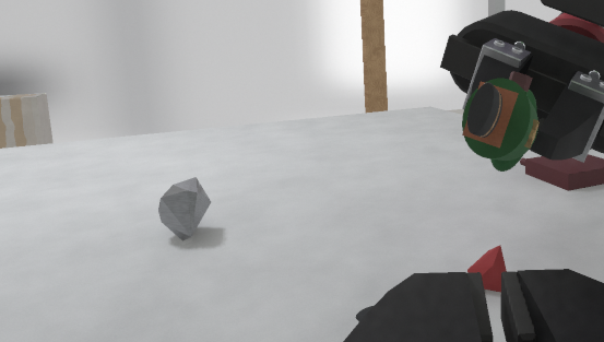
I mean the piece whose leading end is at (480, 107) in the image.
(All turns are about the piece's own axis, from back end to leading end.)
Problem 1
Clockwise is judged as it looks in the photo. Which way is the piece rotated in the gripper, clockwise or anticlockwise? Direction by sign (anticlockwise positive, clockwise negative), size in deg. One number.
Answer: 5.3
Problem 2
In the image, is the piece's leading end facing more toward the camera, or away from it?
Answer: toward
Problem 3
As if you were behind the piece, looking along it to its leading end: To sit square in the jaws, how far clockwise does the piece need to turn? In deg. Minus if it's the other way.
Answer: -5.3
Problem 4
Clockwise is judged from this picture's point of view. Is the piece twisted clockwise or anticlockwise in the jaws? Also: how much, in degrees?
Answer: 5.3° anticlockwise
